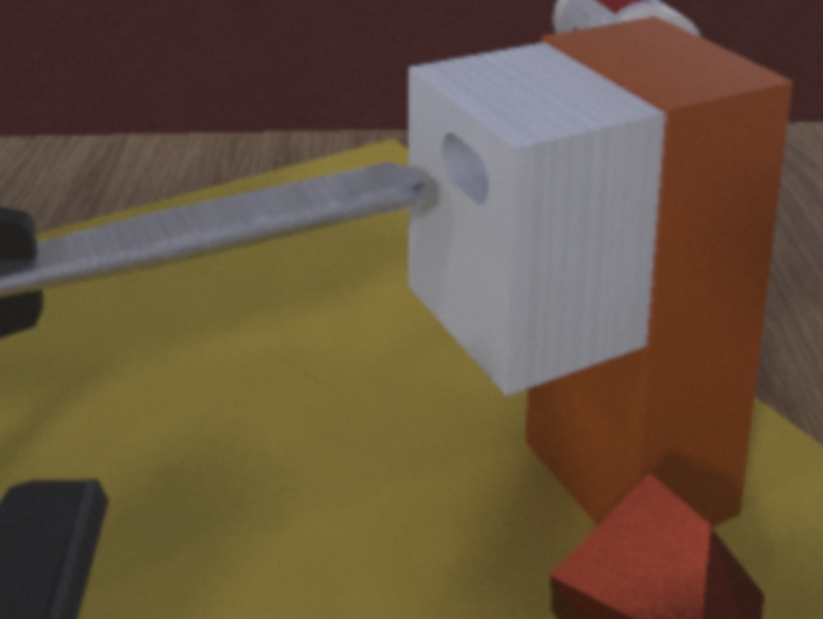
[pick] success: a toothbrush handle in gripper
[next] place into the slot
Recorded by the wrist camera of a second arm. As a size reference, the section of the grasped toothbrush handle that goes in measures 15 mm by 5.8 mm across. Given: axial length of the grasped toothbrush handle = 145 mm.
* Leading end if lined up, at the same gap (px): (435, 174)

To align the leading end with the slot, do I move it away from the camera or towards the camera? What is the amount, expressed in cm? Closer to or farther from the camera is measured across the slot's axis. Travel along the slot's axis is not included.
Towards, 1.11 cm
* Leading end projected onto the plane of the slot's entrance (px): (444, 173)
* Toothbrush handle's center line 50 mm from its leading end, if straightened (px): (196, 232)
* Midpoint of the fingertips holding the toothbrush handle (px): (37, 269)
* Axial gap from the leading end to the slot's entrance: 0.71 cm

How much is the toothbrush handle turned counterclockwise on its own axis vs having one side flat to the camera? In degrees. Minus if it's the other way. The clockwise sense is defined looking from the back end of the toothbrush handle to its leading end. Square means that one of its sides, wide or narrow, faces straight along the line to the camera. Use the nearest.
-33

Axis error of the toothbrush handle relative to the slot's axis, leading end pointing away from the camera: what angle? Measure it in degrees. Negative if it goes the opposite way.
-1
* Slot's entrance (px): (464, 167)
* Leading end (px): (416, 180)
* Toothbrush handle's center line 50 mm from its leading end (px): (195, 230)
